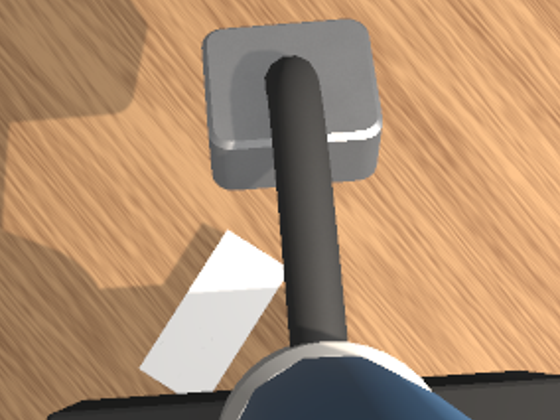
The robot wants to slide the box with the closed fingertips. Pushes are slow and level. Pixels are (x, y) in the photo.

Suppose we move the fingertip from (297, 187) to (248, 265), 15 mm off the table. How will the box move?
It slides along with almost no turn.
